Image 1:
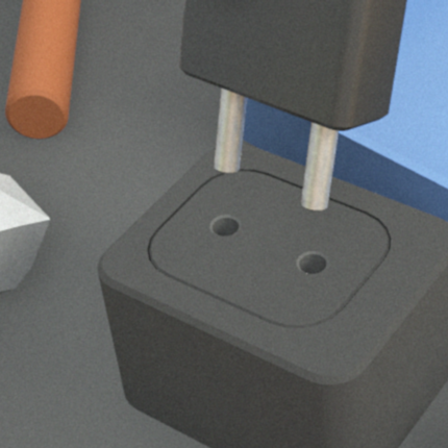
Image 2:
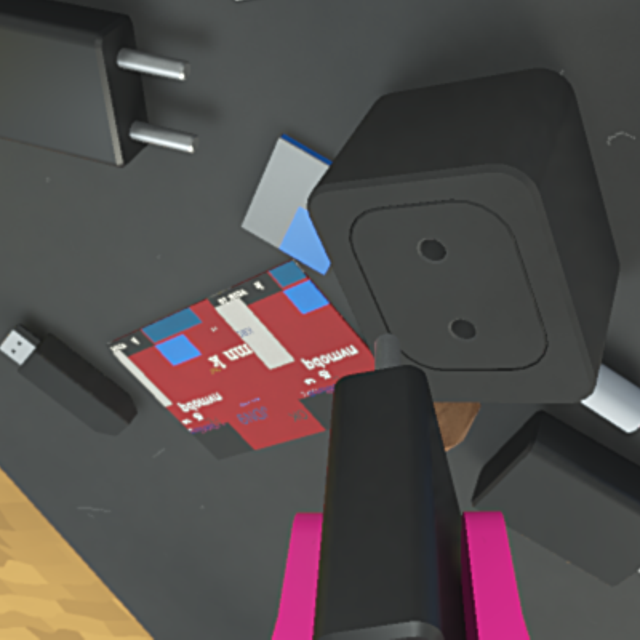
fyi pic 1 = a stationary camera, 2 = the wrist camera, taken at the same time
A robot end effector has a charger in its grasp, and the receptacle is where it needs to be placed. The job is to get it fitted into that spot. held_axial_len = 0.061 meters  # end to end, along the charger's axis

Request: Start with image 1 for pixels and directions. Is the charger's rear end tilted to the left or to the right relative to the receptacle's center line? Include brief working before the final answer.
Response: Tip at (269, 188)
30 mm back along its center line: (290, 10)
If it were straight, that would be at (257, 37)
The difference has a component of 36.3 px to the right
At about 6.58 px/mm, that's 36.3 / 6.58 = 5.5 mm
Its rear end leans asin(5.5 / 30) = 11° that way, so its tip points to the left
So: Right
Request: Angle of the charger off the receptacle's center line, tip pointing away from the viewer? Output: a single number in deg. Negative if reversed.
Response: -19
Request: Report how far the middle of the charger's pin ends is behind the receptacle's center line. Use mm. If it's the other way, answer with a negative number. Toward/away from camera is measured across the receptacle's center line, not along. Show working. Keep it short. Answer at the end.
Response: Image 1: tip at (269, 188), receptacle at (268, 243)
Image 2: tip at (399, 386), receptacle at (448, 292)
Let g be the gap along the axis, d the offset away from image 1's camera, and s the offset to the right in image 1
s ≈ 0.9 mm
In image 1 it looks 9.1 mm out along the axis: 0.72 g + 0.69 d = 9.1
In image 2 it looks 18.3 mm out along the axis: 0.7 g - 0.68 d + 0.22 s = 18.3
Solving: g = 19.2 mm, d = -6.9 mm
So: -6.9
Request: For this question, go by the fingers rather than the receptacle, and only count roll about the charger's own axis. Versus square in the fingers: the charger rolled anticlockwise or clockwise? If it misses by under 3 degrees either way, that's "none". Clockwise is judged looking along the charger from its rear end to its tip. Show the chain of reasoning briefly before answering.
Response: Across its tip, its midline runs from (217, 166) to (323, 211)
Square in the fingers, that would run from (227, 163) to (314, 214)
So it's rolled about 11° anticlockwise
So: Anticlockwise
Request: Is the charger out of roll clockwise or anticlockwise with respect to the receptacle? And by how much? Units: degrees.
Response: Clockwise, 7 degrees
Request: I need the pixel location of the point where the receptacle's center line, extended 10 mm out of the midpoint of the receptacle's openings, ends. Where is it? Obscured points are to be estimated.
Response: (264, 202)
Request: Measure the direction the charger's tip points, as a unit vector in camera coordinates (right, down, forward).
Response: [-0.10, 0.88, 0.46]
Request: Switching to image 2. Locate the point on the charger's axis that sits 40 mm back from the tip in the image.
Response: (402, 581)
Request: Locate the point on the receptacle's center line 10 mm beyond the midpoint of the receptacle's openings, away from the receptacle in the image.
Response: (432, 328)
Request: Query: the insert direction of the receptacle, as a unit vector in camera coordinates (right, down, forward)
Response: [0.33, -0.56, 0.76]
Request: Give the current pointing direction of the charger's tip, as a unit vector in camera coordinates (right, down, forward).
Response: [0.00, -0.46, 0.89]
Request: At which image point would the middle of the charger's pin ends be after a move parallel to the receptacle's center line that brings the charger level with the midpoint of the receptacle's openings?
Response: (431, 312)
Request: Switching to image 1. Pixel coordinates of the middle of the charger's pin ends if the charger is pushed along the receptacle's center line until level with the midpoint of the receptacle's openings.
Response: (275, 269)
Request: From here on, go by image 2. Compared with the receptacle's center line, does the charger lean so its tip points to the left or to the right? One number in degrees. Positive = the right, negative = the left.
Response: -16
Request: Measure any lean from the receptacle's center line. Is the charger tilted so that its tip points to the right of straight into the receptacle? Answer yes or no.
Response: no
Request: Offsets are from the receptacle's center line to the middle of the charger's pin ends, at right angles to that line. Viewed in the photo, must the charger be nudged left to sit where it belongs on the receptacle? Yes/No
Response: No
